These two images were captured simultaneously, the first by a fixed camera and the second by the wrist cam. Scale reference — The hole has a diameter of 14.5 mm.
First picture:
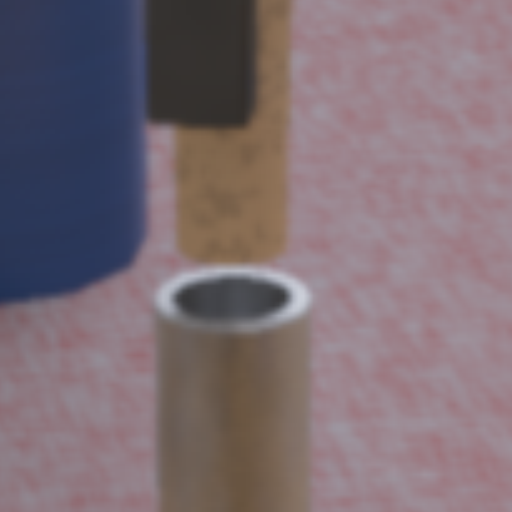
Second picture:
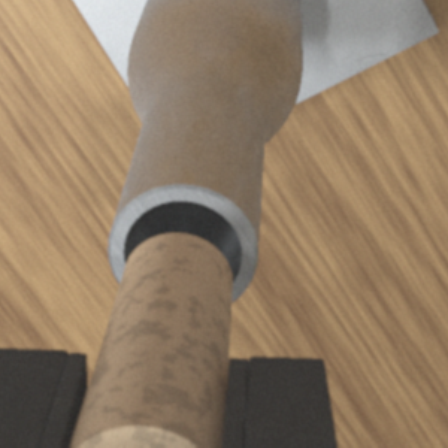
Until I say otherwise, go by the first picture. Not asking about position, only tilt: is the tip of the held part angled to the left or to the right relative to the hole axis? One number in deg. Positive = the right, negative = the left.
0
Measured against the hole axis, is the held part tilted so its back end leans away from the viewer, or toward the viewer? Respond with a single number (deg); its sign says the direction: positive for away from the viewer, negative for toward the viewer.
0
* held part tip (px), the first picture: (231, 246)
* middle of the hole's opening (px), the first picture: (232, 297)
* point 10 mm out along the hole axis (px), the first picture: (231, 219)
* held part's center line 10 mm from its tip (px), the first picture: (231, 167)
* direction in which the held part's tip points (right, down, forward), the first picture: [0.05, 0.90, 0.43]
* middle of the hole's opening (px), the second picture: (182, 254)
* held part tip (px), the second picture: (177, 281)
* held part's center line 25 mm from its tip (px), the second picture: (154, 415)
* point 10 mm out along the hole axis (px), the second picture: (175, 297)
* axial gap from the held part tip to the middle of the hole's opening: 6.5 mm
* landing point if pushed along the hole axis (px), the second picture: (182, 254)
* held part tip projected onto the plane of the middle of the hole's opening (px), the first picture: (232, 297)
